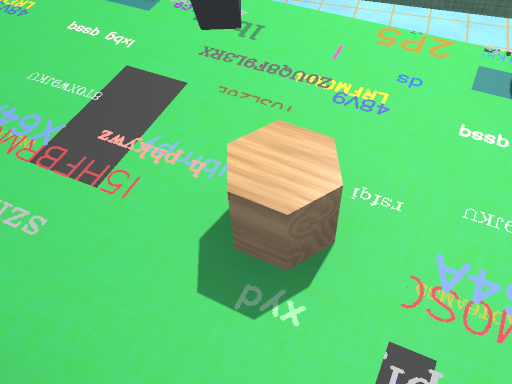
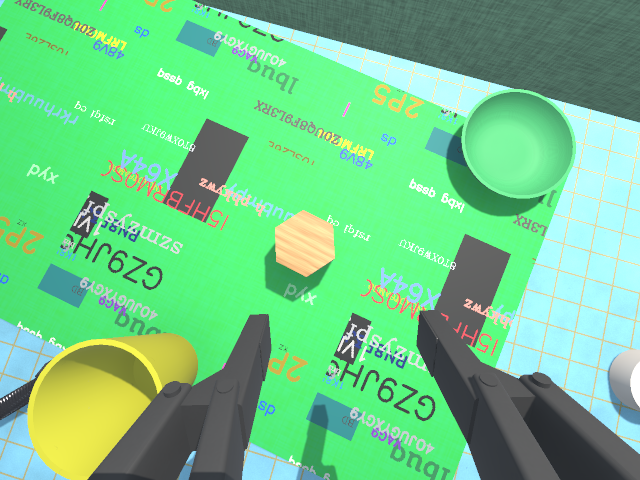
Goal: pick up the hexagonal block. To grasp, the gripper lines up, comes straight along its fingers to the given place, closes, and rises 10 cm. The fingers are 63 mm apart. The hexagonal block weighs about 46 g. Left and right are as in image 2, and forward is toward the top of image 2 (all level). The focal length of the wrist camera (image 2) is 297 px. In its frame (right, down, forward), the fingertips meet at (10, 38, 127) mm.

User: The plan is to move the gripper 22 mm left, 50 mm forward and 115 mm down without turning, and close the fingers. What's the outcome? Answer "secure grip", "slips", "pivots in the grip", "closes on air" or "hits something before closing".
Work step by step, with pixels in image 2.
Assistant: Open fingertips: (267, 241) and (343, 240)
Their height above the table: 29 mm
Way in: clear.
The fingers overlap it by 18 mm from their tips.
Width at the pads: 46 mm
Once gripped, the pads press on it head-on.
Weight: about 46 g
Center of mass: (305, 245)
The pads can hold that.
Answer: secure grip

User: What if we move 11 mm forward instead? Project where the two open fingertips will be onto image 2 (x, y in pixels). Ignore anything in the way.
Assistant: (270, 304) and (416, 301)

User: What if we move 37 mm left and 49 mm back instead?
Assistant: (176, 455) and (330, 451)

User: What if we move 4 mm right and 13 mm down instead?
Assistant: (284, 326) and (418, 323)

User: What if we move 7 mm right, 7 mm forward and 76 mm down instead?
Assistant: (299, 299) and (391, 297)

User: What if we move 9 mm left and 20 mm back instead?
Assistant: (246, 379) and (397, 376)

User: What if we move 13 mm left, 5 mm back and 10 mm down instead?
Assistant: (244, 339) and (382, 335)

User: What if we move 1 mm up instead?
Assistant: (269, 332) and (418, 328)

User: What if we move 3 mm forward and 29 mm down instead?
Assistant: (279, 315) and (399, 312)
